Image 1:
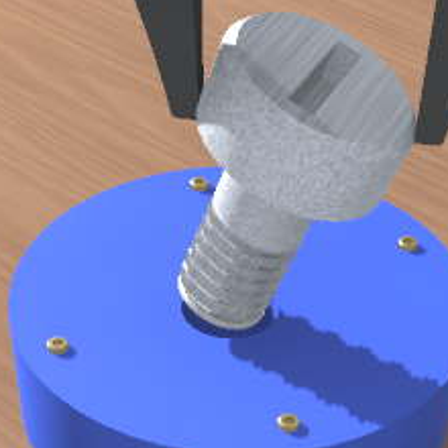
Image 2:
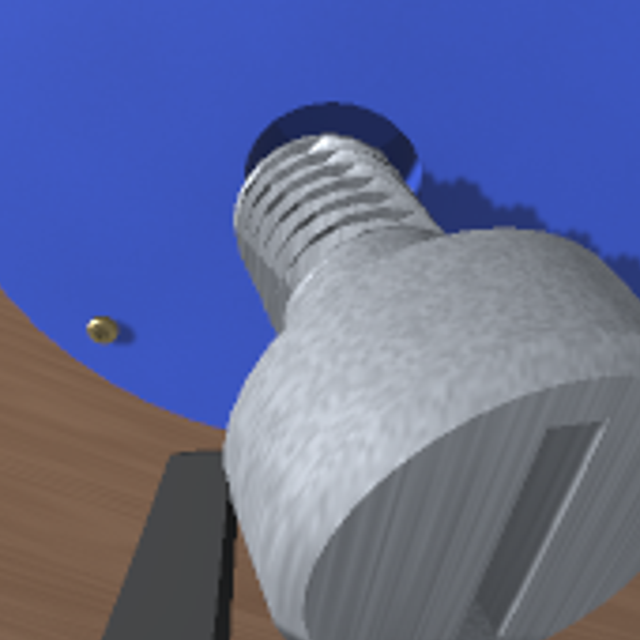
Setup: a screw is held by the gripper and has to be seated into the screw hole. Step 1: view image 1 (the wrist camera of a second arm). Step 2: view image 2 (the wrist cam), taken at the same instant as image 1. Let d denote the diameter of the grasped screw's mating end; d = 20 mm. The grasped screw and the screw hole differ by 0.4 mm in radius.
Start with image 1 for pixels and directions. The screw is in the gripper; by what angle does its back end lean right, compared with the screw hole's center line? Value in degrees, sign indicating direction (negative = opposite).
+20
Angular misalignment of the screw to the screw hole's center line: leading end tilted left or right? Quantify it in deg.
20 degrees left
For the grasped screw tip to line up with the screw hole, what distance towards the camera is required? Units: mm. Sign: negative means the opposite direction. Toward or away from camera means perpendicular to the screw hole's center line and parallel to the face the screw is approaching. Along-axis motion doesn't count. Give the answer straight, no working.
-1
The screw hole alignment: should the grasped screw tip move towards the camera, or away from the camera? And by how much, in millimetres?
1 mm away
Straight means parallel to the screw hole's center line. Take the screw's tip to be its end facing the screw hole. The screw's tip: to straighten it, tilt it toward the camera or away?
Toward, by 4°.
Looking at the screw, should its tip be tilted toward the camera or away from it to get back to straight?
toward
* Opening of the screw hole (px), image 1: (229, 307)
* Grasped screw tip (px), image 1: (219, 296)
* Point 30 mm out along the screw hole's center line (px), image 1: (235, 174)
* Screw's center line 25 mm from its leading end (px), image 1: (267, 198)
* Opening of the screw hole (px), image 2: (333, 182)
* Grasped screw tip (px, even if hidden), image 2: (315, 207)
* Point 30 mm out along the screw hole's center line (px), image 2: (320, 350)
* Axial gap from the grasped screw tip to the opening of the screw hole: 3 mm
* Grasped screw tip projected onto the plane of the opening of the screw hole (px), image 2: (316, 193)
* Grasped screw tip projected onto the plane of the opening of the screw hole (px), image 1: (219, 310)
